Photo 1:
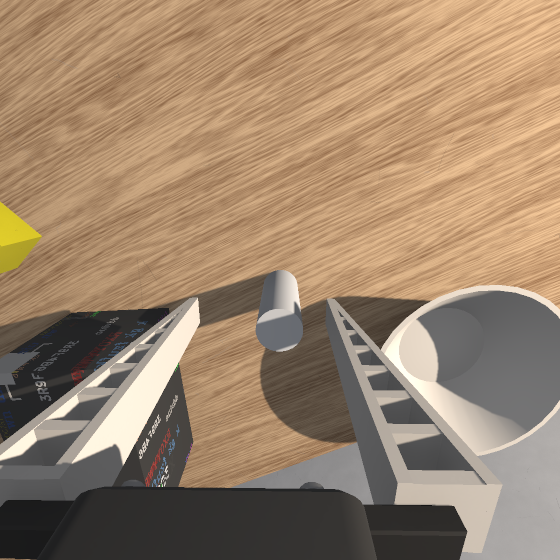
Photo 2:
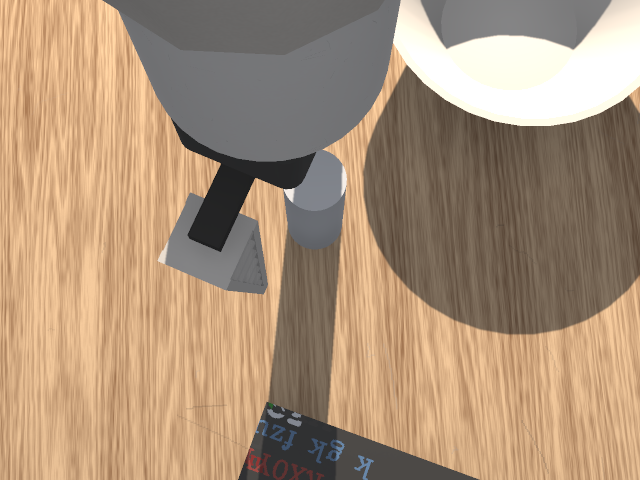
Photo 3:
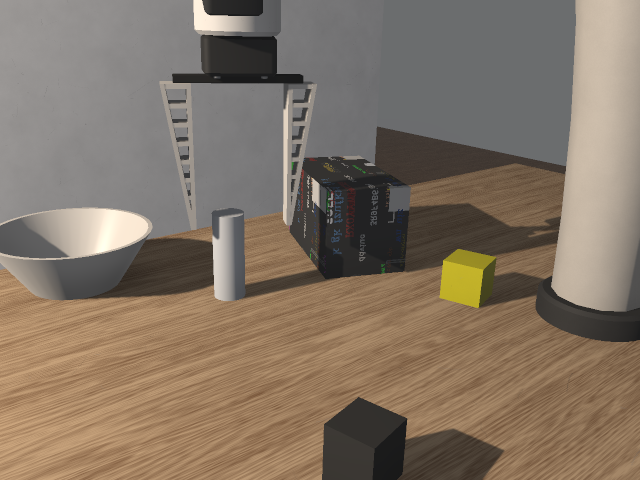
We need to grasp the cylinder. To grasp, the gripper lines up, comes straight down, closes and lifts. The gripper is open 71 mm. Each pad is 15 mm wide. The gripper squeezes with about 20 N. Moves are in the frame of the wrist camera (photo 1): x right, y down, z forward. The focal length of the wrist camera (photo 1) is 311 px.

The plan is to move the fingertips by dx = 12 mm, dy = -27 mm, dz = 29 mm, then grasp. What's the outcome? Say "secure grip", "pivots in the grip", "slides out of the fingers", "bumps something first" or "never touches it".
never touches it

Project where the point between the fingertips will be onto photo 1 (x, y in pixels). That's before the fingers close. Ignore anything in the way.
[283, 265]

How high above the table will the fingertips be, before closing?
28 mm

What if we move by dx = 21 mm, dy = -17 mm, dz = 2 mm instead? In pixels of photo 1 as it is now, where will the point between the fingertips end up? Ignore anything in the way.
[300, 280]

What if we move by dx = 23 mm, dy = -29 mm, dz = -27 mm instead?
[308, 255]
